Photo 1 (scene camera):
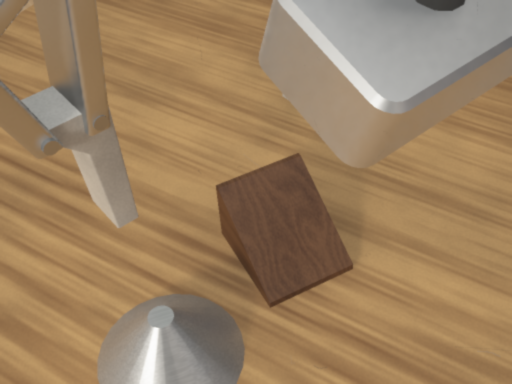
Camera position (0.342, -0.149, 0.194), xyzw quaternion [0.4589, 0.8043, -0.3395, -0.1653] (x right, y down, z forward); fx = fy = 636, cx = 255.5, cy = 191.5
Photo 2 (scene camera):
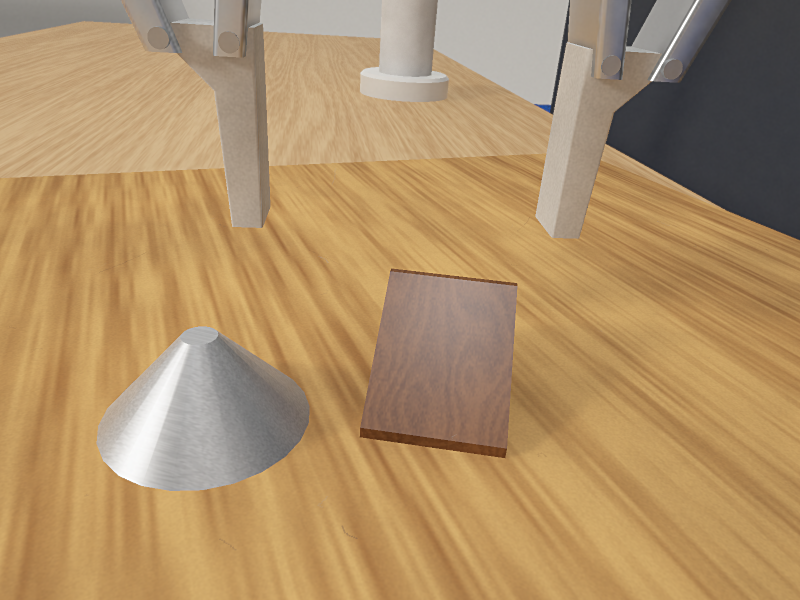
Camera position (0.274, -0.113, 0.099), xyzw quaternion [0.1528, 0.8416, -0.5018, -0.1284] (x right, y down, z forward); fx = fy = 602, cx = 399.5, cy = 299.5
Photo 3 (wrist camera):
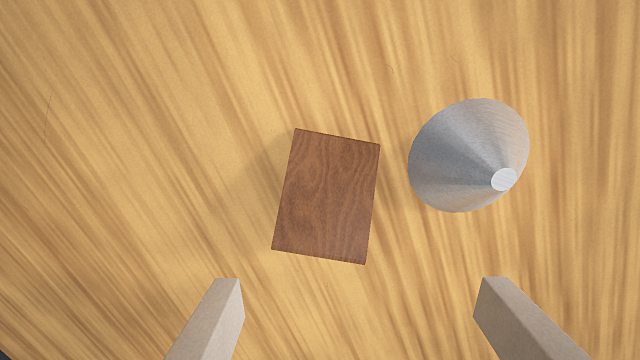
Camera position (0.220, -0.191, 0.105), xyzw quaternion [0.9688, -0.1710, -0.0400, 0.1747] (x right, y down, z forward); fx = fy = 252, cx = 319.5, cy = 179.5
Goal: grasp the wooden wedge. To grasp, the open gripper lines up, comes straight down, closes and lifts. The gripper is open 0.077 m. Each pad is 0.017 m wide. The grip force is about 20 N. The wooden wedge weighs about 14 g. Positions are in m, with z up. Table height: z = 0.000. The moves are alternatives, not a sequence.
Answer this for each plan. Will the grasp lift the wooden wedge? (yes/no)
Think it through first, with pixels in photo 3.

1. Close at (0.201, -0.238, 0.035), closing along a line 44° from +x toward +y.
Open fingertips: (277, 324) and (380, 142)
Their height above the table: 0.035 m
Way in: clear.
Between the pads: nothing. They close 0.008 m short of it.
Answer: no

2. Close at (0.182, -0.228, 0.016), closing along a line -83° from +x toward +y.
Open fingertips: (209, 123) and (311, 281)
Their height above the table: 0.016 m
Way in: clear.
The fingers overlap it by 0.011 m from their tips.
They meet a corner or a slope.
That's too steep for friction to hold.
Answer: no
